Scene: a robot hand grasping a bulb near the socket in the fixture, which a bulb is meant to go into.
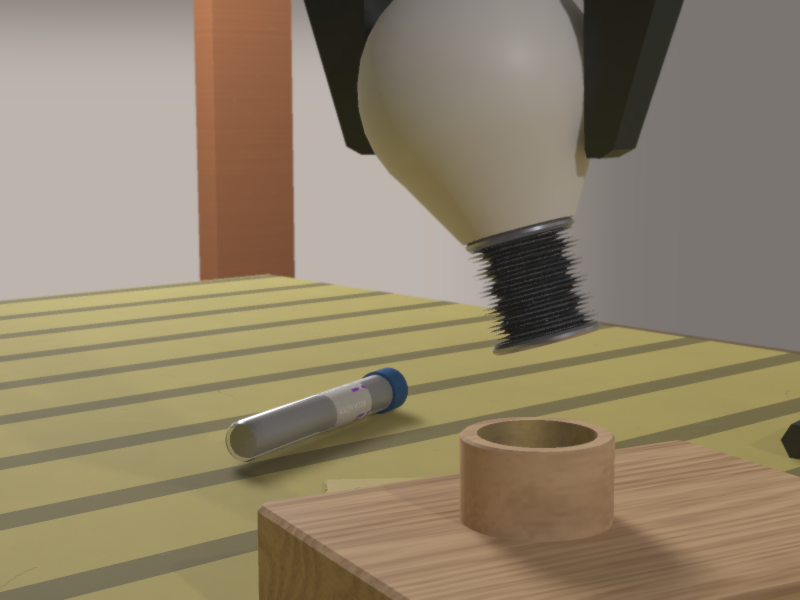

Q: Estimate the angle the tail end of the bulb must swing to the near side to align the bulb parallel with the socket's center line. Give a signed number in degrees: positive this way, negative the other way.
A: 7
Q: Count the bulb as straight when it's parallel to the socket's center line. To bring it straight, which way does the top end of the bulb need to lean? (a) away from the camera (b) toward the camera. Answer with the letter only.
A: b
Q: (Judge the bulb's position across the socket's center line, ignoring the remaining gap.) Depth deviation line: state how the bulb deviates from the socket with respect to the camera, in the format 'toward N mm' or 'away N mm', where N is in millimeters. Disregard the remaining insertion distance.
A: toward 3 mm
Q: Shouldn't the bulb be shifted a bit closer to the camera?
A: No
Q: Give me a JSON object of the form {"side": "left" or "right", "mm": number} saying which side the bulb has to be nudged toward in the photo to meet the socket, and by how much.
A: {"side": "left", "mm": 1}
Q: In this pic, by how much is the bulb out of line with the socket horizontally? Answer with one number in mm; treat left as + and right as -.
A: -1 mm
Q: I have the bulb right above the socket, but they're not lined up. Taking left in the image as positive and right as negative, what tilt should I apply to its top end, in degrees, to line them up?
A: -15°
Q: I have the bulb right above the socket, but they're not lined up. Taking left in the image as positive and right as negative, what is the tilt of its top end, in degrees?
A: 15°
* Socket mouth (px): [537, 433]
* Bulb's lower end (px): [547, 342]
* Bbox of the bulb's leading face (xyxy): [497, 329, 598, 355]
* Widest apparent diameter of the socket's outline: 121 px
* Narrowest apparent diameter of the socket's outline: 28 px
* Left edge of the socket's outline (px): [476, 432]
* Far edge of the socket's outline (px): [537, 419]
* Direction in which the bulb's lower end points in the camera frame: [0.25, 0.97, -0.01]
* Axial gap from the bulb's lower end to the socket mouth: 15 mm
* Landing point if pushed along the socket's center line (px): [546, 438]
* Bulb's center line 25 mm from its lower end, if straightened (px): [549, 171]
